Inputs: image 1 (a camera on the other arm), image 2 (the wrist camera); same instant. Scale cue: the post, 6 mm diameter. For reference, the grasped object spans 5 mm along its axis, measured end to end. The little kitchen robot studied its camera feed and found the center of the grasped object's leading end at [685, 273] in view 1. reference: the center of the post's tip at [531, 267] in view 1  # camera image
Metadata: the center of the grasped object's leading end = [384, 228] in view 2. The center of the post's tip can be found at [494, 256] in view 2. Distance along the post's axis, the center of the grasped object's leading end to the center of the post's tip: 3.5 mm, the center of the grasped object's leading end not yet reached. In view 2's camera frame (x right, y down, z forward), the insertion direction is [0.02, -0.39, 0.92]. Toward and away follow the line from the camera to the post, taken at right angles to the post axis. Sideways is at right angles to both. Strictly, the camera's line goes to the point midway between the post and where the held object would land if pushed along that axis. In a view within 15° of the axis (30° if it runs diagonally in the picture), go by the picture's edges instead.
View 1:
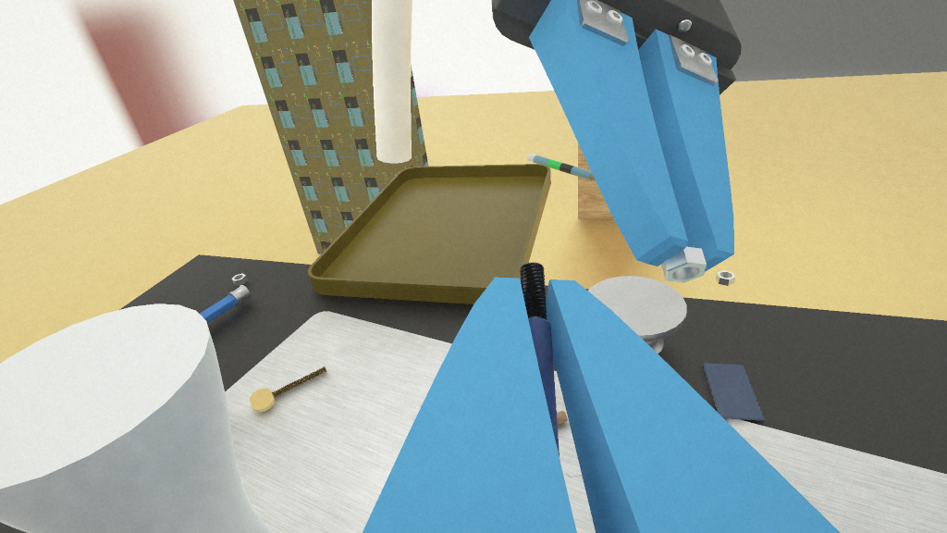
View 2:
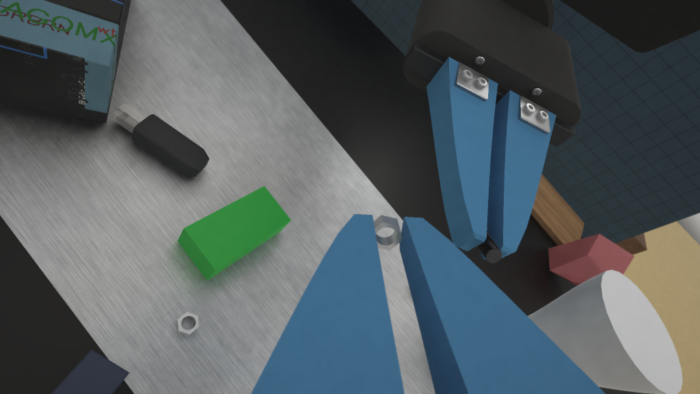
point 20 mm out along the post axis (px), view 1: [528, 202]
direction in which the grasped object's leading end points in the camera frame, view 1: [0.01, 0.86, -0.51]
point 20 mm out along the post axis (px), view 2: [518, 291]
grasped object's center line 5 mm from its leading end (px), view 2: [386, 236]
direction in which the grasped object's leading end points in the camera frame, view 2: [0.00, -0.42, 0.91]
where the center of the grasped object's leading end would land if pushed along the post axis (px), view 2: [383, 223]
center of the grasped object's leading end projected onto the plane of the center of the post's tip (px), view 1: [688, 285]

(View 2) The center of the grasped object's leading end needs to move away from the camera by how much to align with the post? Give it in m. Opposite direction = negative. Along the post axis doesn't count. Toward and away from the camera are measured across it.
0.029

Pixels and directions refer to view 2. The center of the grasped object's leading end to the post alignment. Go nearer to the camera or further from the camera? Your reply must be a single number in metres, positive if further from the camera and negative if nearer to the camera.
0.029

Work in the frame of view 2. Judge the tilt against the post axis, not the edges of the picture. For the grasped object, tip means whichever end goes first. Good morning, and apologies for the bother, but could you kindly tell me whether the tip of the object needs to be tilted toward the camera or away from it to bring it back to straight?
Away

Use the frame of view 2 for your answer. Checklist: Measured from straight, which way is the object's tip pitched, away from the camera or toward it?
The tip is pitched 2° toward the camera.

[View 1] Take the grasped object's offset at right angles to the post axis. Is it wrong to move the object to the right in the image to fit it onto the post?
Yes

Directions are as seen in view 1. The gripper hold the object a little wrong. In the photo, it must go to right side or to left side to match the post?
Left side

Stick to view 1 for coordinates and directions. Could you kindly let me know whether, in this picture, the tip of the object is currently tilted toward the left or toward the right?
The tip is tilted toward the right.

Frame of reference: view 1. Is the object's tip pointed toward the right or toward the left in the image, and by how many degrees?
Toward the right, 2°
